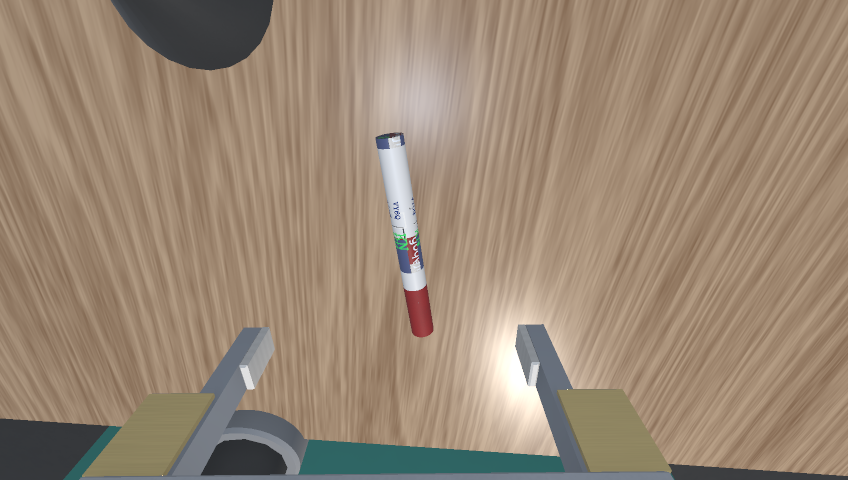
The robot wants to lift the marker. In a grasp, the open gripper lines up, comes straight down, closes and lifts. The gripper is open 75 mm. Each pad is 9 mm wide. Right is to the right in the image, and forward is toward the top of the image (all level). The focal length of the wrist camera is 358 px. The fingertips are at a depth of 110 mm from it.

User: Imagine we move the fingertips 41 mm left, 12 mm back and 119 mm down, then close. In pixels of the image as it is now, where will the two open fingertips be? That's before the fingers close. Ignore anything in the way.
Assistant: (282, 220) and (403, 218)

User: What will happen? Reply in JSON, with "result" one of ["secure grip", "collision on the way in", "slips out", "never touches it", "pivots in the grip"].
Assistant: {"result": "collision on the way in"}

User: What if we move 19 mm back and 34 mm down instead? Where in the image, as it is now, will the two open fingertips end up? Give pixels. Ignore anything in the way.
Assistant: (312, 316) and (491, 314)

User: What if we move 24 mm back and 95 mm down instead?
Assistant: (342, 255) and (473, 253)
